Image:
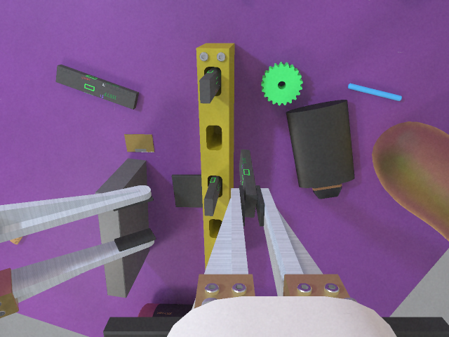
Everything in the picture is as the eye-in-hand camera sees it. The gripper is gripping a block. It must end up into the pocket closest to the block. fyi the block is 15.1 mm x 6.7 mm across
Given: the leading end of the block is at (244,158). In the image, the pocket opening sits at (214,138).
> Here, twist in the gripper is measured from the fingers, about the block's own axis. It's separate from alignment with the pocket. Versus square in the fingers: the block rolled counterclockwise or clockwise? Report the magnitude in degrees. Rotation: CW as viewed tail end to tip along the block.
6° clockwise
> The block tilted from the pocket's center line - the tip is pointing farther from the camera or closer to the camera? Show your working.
Tip at (244,158)
50 mm back along its center line: (248,189)
If it were straight, that would be at (238,190)
The difference has a component of 4.0 px closer to the camera
At about 1.38 px/mm, that's 4.0 / 1.38 = 2.9 mm
Its tail end leans asin(2.9 / 50) = 3° that way, so its tip points farther from the camera
=> Farther
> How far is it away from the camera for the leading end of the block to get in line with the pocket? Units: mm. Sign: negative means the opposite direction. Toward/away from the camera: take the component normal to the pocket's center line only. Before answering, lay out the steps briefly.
Tip at (244,158), pocket at (214,138)
Gap along the axis ≈ 7.7 mm
Pushed straight in, it lands at (245,154)
Its miss has a component of 7.3 px farther from the camera
Scale that way ≈ 1.18 px/mm
Offset = 7.3 / 1.18 = 6.2 mm
=> -6.2
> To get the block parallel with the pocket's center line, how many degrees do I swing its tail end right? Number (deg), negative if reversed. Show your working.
Tip at (244,158)
50 mm back along its center line: (248,189)
If it were straight, that would be at (238,190)
The difference has a component of 8.1 px right
At about 1.58 px/mm, that's 8.1 / 1.58 = 5.1 mm
Its tail end leans asin(5.1 / 50) = 6° that way, so its tip points left
=> -6
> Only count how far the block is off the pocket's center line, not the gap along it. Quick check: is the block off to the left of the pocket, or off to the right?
It's off to the right.
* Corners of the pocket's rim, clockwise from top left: (205,125), (221,125), (222,150), (206,150)
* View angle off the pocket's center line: 22°
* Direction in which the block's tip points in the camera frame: [0.00, -0.41, 0.91]
